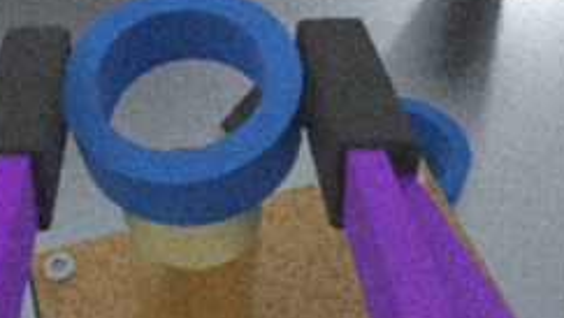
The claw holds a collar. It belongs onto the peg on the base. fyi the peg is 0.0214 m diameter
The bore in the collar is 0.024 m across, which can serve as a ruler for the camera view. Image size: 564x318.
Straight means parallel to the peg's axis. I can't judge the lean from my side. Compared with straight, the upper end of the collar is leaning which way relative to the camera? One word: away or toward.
toward
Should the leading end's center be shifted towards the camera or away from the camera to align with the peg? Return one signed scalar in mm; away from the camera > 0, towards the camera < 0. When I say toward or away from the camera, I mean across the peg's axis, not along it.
-6
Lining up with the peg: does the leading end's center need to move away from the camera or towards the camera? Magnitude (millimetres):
6 mm towards
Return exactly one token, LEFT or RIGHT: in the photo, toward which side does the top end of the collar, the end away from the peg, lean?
LEFT
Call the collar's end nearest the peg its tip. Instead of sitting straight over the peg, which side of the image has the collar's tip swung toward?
Right
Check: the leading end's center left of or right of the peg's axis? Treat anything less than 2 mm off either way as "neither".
neither
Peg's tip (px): (191, 204)
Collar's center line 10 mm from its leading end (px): (180, 85)
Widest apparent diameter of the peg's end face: 139 px
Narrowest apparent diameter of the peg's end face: 121 px
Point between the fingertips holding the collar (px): (182, 59)
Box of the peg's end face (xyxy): [123, 147, 261, 268]
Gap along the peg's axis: 13 mm
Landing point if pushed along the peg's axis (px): (190, 173)
